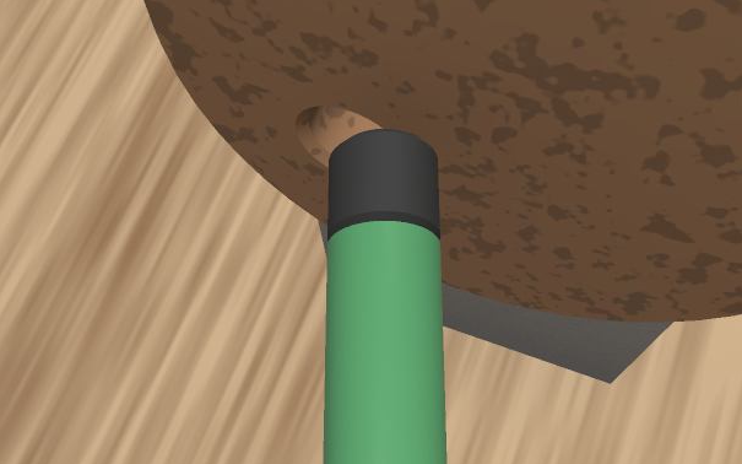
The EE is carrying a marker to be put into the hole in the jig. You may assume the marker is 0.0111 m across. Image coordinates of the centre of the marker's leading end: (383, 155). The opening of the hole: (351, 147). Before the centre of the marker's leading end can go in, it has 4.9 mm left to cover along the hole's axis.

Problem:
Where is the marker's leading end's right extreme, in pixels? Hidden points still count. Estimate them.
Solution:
(425, 161)
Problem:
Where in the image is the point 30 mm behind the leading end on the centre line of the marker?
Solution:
(384, 446)
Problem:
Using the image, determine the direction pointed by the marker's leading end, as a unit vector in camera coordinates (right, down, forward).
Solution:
[0.00, -0.96, 0.29]
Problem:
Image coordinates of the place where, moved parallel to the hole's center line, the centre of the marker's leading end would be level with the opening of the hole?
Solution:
(400, 116)
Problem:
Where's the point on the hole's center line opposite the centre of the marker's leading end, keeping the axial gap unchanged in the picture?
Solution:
(335, 182)
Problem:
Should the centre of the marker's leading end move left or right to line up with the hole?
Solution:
Left
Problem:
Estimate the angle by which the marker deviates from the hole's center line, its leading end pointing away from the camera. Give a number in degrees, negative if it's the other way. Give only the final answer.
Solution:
+6
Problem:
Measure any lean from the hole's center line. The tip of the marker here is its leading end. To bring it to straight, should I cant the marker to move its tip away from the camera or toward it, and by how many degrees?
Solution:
Tip toward the camera, 6°
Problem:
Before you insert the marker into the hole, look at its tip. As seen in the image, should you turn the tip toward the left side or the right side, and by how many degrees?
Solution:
The right side, 20 degrees
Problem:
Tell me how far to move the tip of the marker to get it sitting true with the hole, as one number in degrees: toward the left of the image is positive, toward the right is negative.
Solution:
-20°
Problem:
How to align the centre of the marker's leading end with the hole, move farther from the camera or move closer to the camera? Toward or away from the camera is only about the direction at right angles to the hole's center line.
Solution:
Farther
